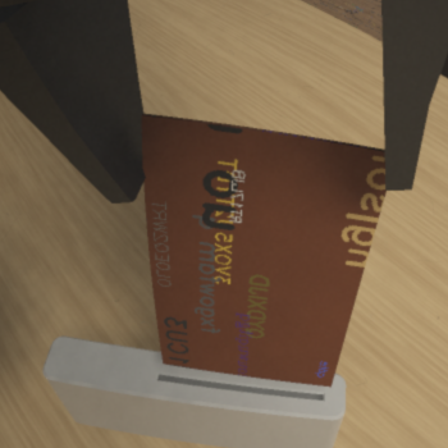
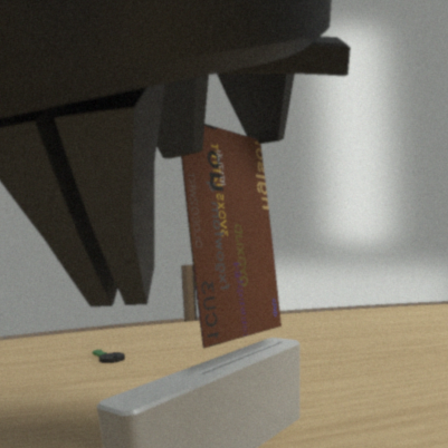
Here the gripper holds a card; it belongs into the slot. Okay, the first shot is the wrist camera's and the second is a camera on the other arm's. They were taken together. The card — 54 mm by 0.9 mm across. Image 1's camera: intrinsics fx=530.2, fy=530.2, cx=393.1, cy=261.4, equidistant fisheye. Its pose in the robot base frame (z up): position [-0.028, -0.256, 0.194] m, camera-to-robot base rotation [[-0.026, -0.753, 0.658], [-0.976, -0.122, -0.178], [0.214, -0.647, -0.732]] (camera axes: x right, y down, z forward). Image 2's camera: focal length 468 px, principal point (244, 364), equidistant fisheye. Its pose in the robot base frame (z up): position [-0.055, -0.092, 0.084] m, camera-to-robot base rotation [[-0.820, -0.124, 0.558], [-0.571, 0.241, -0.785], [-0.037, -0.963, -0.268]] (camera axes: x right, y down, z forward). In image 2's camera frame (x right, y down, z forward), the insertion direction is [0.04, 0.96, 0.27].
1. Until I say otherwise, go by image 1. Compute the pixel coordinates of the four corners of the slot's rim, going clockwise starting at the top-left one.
(159, 373), (322, 393), (322, 399), (158, 378)
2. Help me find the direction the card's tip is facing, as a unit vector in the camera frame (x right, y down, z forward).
[-0.24, 0.72, 0.65]
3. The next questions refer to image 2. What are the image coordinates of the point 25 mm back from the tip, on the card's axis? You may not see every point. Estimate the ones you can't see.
(239, 274)
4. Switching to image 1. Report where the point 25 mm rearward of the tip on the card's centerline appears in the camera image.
(249, 325)
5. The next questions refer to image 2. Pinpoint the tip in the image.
(246, 336)
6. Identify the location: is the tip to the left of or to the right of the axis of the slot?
Right
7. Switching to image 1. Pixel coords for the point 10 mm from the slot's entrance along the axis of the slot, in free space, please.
(238, 372)
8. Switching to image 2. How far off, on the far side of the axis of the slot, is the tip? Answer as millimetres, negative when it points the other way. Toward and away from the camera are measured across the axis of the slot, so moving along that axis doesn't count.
2.3
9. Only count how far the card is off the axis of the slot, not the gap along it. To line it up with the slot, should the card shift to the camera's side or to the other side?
the camera's side
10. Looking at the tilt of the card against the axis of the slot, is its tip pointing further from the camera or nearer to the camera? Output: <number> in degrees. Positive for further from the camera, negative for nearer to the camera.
-5
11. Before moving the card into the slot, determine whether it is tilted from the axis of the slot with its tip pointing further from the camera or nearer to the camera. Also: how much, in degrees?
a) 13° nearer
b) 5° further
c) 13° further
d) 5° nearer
d
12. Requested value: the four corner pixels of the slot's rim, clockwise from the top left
(199, 372), (277, 341), (281, 342), (204, 373)
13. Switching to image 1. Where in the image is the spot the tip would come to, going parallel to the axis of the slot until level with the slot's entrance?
(246, 386)
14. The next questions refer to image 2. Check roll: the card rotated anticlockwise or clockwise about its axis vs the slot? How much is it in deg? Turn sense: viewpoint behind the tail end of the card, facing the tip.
0°
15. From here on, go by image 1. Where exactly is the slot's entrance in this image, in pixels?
(239, 387)
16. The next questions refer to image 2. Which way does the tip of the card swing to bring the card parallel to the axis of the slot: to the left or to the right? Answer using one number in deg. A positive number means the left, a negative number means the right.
4
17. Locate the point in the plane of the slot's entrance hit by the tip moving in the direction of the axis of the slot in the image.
(247, 354)
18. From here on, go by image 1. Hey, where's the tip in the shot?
(246, 375)
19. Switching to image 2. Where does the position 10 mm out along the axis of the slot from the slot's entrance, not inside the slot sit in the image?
(244, 331)
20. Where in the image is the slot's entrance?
(245, 355)
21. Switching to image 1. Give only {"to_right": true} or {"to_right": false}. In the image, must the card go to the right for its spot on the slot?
{"to_right": false}
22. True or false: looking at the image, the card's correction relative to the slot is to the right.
False
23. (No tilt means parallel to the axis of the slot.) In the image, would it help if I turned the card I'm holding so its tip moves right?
Yes
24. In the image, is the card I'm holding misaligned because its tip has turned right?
No
